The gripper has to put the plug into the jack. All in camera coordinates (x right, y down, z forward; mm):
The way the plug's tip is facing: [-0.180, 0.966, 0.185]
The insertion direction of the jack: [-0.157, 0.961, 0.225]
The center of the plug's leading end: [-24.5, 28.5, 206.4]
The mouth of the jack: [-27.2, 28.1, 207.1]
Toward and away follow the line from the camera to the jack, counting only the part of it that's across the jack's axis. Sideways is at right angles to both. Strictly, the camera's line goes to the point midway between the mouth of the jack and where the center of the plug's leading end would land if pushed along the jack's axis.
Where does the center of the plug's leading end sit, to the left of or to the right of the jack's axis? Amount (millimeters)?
right, 2.7 mm

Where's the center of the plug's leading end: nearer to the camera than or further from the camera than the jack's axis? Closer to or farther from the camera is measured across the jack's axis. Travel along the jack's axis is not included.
nearer

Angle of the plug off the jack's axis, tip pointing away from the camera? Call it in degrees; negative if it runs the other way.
-2

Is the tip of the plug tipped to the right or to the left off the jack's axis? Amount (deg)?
left, 1°
